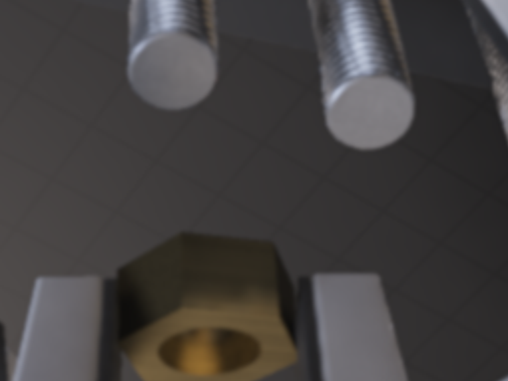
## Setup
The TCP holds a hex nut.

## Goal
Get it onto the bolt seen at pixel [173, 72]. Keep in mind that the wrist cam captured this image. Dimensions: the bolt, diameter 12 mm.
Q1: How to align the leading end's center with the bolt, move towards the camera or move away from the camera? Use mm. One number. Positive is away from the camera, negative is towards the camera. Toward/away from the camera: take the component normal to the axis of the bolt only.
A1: -13.3
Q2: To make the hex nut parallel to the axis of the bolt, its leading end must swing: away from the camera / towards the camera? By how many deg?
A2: 21° away
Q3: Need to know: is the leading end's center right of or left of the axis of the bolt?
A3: Right
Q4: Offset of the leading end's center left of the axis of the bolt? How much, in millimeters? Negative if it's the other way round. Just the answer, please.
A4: -4.0
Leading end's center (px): (206, 276)
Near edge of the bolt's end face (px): (172, 33)
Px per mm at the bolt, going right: 7.8
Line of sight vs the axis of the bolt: 31°
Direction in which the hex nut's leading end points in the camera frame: [-0.03, -0.86, 0.50]
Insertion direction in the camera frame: [0.00, -0.63, 0.78]
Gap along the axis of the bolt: 25.0 mm
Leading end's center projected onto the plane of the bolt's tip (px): (204, 158)
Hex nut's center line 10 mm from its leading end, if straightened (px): (207, 331)
